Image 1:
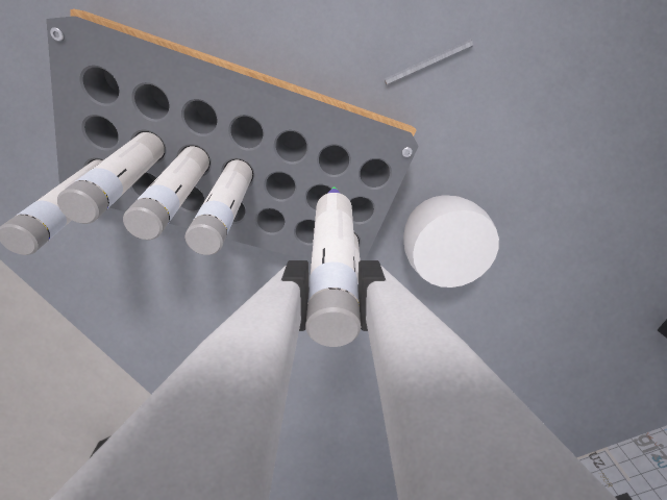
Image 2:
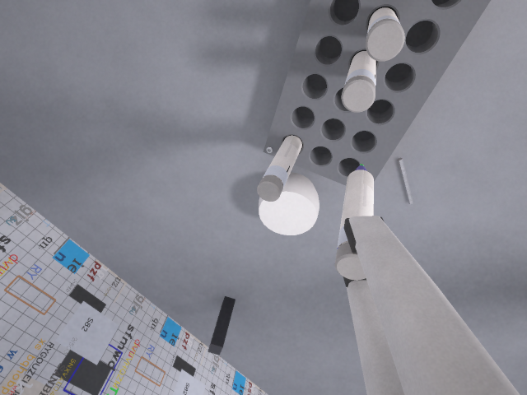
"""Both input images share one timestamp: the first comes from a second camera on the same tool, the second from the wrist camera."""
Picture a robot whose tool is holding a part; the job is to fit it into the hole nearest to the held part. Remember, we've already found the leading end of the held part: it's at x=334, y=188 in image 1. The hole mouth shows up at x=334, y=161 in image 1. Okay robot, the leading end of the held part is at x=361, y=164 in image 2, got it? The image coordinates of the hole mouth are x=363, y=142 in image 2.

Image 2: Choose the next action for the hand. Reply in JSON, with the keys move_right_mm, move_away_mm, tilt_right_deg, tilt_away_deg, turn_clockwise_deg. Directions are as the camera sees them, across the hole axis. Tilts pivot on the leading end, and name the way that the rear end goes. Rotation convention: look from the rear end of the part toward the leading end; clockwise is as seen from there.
{"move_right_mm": 0.0, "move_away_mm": 0.0, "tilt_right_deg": 0, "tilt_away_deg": 0, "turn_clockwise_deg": 0}
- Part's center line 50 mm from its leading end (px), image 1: x=333, y=237
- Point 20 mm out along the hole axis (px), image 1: x=334, y=173
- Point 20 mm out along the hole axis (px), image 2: x=362, y=152
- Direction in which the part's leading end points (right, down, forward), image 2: [0.29, -0.56, 0.77]
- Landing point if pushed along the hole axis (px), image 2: x=363, y=142
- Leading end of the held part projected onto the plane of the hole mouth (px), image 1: x=334, y=161
